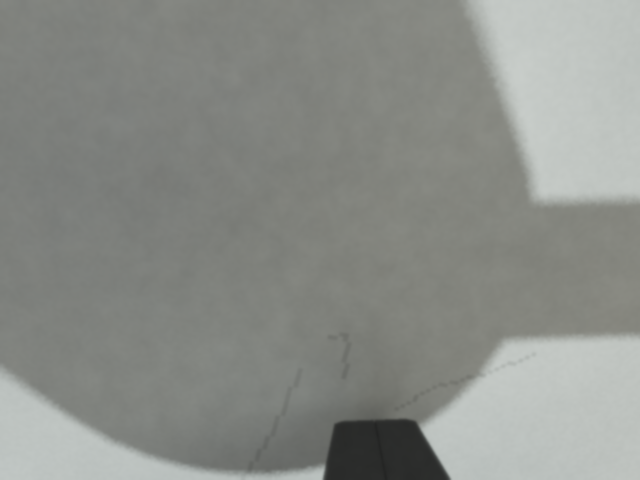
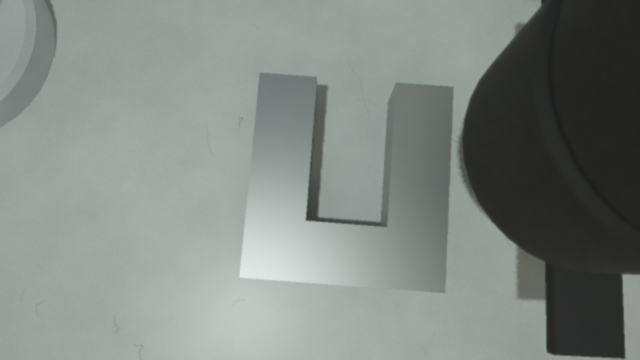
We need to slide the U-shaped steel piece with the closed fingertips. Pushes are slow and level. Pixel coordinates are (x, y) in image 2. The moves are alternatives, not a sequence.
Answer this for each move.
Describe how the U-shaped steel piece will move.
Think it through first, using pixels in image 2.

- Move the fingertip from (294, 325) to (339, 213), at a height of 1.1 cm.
Center of mass: (347, 195)
The line of the push goes through the center of mass.
That leaves almost no lever to turn it.
Answer: It slides along with almost no turn.

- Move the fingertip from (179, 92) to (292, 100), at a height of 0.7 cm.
Center of mass: (347, 195)
Looking along the push, its line passes 4.2 cm left of the center of mass.
Pushing on the left turns it clockwise.
Answer: It slides, and turns clockwise by about 10° (seen from above).

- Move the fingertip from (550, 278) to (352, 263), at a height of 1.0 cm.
Center of mass: (347, 195)
Looking along the push, its line passes 2.8 cm left of the center of mass.
Pushing on the left turns it clockwise.
Answer: It slides, and turns clockwise by about 20° (seen from above).

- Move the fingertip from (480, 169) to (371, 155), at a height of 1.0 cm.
Center of mass: (347, 195)
Looking along the push, its line passes 1.9 cm right of the center of mass.
Pushing on the right turns it counterclockwise.
Answer: It slides, and turns counterclockwise by about 15° (seen from above).

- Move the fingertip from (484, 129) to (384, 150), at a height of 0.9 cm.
Center of mass: (347, 195)
Looking along the push, its line passes 1.7 cm right of the center of mass.
Pushing on the right turns it counterclockwise.
Answer: It slides, and turns counterclockwise by about 10° (seen from above).

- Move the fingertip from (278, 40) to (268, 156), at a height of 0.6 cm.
Center of mass: (347, 195)
Looking along the push, its line passes 3.6 cm right of the center of mass.
Pushing on the right turns it counterclockwise.
Answer: It slides, and turns counterclockwise by about 25° (seen from above).
